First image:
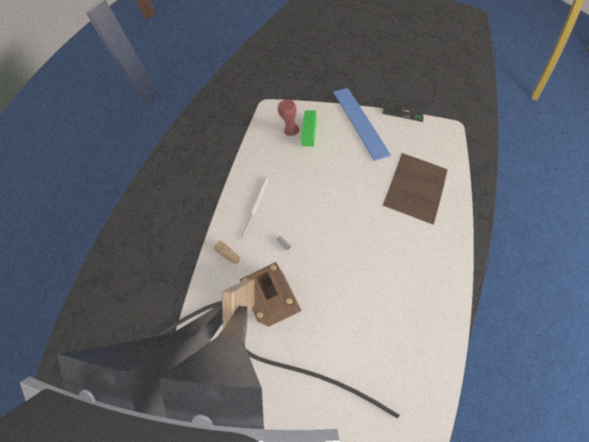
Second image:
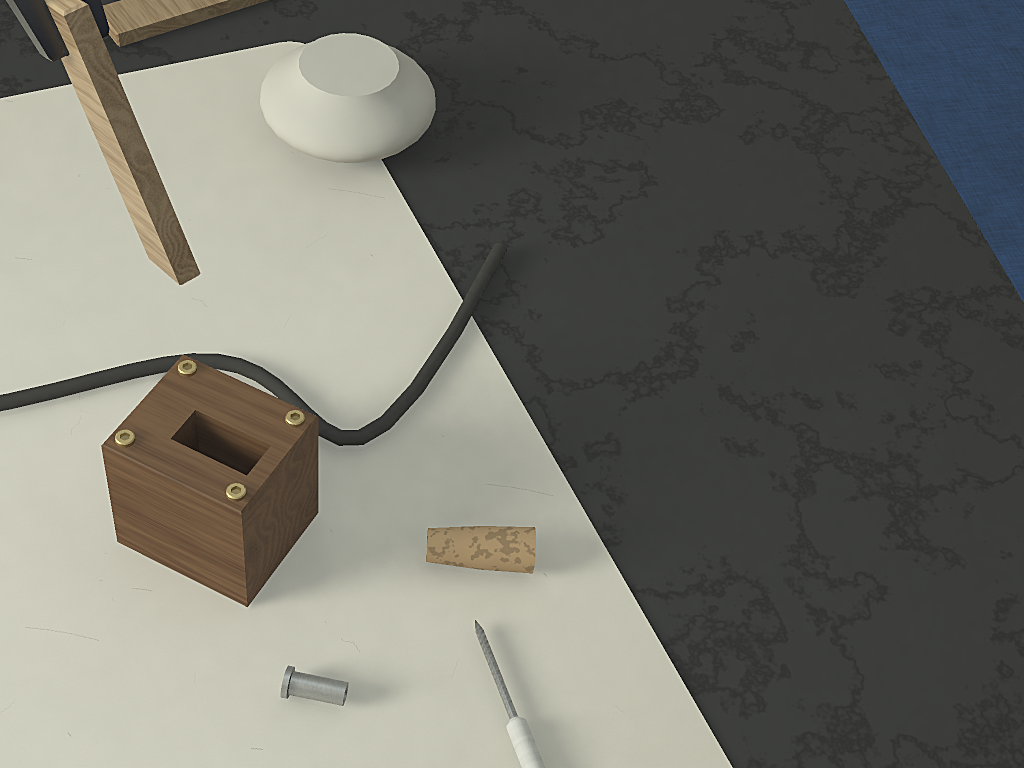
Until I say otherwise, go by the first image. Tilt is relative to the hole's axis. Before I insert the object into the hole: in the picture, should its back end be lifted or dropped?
Lifted
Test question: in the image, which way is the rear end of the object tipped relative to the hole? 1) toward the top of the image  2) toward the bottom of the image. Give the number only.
2
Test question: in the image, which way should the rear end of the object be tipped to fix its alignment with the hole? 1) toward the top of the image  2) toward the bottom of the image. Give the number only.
1
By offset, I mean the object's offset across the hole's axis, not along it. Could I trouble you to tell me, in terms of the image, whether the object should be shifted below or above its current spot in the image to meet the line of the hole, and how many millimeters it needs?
Above, 20.5 mm
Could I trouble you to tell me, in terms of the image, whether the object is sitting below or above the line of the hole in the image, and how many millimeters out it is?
Below, 20.5 mm
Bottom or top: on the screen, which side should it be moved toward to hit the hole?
top
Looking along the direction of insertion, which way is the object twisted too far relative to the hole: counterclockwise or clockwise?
clockwise
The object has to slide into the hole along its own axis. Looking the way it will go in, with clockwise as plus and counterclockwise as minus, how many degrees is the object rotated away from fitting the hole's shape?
+27°
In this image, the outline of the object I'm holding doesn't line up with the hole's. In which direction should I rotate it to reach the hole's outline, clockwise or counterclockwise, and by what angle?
Counterclockwise, 27°.
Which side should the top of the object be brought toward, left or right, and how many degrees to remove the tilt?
Left, 7°
